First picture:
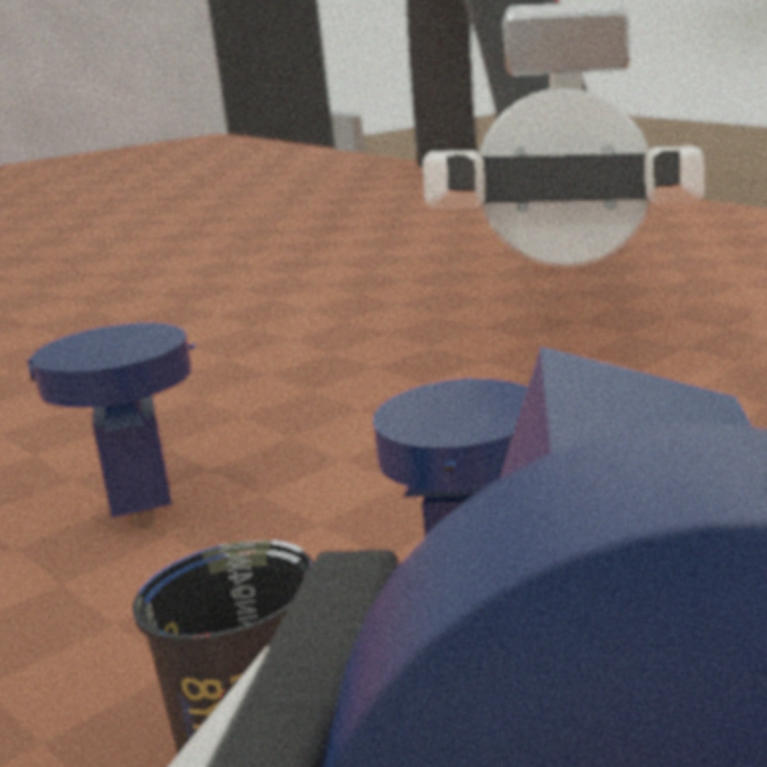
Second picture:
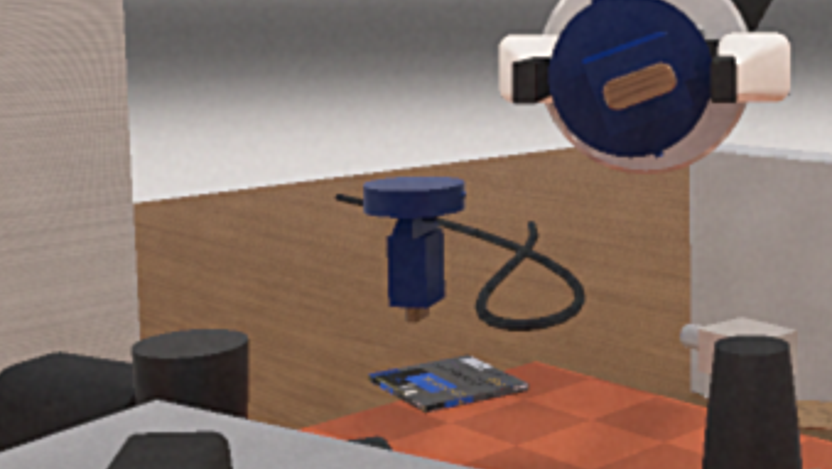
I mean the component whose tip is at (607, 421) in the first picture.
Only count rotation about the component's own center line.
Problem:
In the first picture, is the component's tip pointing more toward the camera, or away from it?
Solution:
Away
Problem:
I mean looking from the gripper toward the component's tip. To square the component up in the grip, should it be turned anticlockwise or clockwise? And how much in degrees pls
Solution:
Anticlockwise, 19°
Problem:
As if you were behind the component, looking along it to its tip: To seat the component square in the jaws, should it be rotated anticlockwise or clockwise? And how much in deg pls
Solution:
Anticlockwise, 19°
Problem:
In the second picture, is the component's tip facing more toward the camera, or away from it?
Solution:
Toward
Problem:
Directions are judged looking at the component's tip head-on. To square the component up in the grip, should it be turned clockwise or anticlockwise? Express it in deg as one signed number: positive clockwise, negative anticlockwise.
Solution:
19
